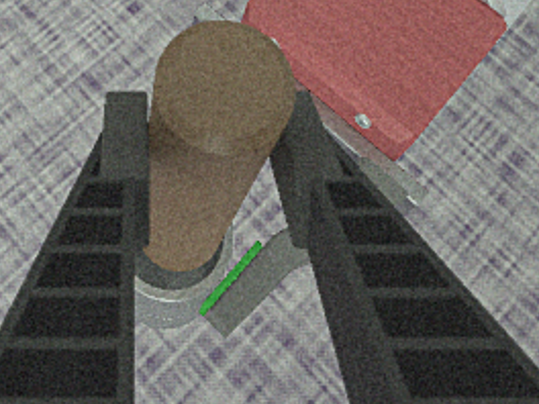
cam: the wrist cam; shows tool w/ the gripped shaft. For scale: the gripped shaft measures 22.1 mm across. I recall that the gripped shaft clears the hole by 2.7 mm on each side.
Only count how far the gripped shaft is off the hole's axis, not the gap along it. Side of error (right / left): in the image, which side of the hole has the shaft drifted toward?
Right

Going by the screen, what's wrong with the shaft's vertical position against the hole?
It's high
